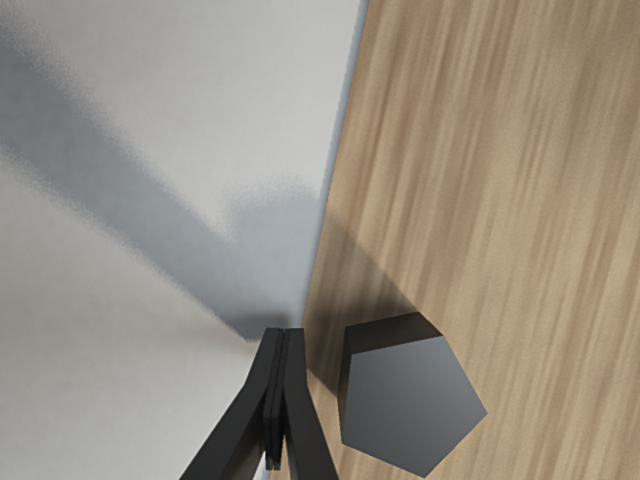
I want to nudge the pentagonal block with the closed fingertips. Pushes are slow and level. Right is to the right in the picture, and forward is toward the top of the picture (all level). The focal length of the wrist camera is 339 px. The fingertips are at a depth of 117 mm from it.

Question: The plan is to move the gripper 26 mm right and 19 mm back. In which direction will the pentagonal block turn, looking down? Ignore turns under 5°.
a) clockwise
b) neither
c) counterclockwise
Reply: c

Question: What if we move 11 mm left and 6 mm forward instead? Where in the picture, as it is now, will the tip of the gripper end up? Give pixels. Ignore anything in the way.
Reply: [252, 333]

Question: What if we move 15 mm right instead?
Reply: [328, 350]

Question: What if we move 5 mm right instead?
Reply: [300, 350]
